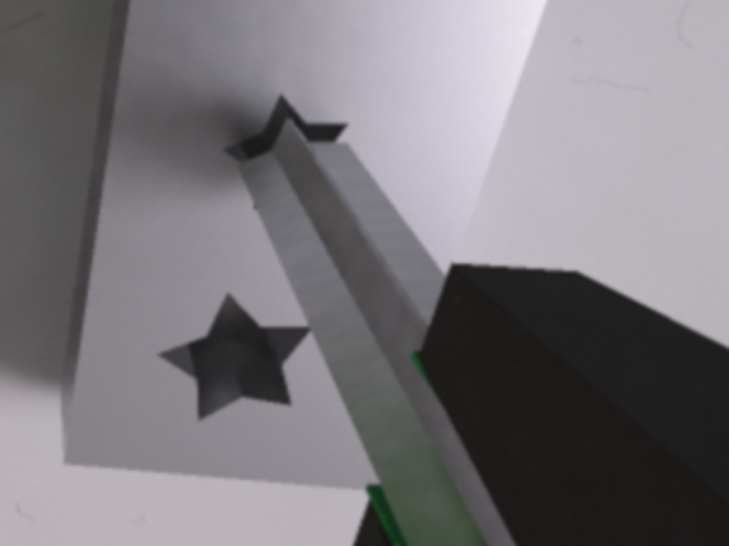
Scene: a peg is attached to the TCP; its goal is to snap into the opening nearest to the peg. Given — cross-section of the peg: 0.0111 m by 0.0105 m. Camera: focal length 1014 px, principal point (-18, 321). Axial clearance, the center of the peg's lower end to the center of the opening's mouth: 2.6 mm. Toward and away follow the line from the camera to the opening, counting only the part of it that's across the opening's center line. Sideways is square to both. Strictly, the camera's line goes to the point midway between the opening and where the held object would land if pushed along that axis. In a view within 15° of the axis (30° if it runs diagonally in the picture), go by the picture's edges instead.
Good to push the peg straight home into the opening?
Yes. It's lined up and straight, so slide it straight in.
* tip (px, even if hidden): (291, 167)
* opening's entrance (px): (287, 155)
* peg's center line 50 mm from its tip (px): (468, 477)
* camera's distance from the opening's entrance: 11.3 cm
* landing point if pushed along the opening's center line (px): (286, 158)
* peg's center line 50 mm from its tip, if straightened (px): (468, 477)
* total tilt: 0.0°
